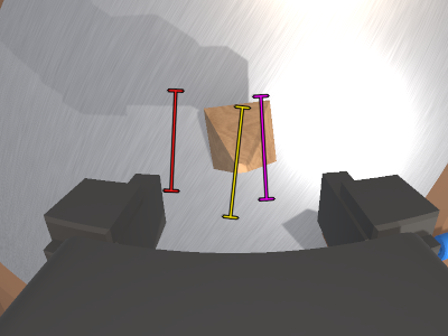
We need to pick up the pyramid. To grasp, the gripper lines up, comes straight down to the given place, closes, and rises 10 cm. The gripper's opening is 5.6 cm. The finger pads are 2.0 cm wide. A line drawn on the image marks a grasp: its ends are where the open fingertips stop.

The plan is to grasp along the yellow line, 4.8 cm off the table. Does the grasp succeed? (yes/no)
no
